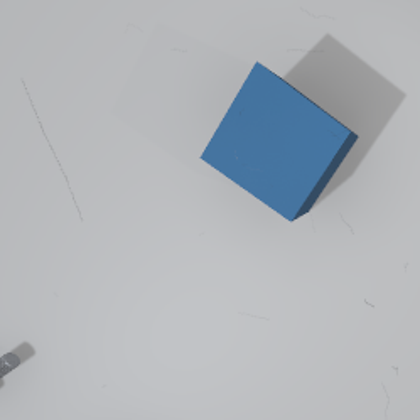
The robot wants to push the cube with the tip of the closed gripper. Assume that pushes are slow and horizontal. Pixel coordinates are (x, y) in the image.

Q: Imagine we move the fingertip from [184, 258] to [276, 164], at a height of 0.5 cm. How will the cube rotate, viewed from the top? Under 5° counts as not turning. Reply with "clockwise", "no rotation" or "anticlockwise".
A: no rotation
